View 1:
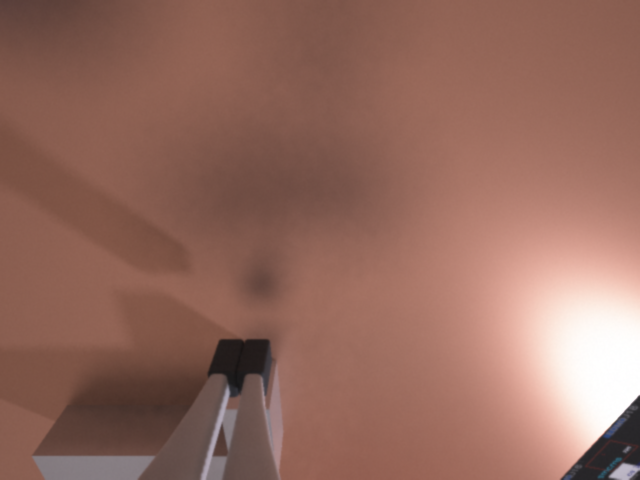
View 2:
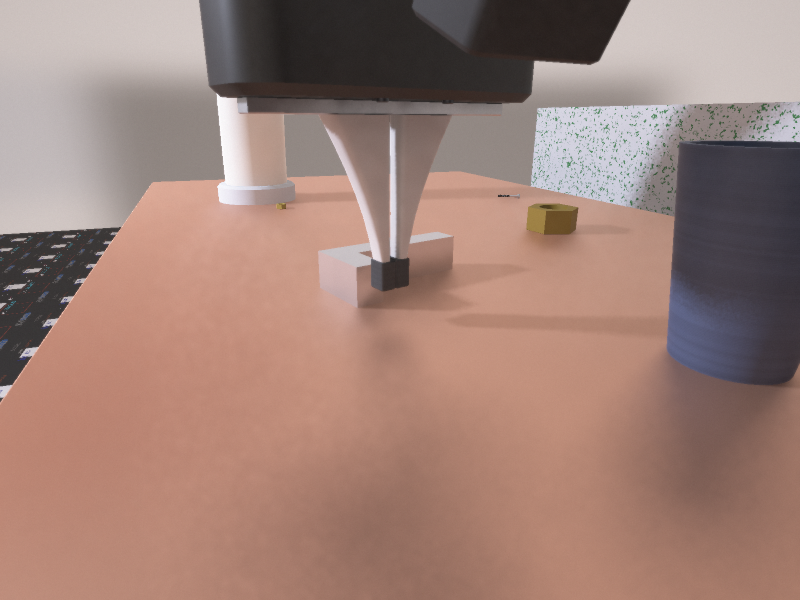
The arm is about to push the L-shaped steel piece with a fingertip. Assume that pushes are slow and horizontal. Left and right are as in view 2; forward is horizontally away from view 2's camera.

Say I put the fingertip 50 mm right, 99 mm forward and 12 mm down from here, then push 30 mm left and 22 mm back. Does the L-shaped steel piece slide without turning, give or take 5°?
Yes
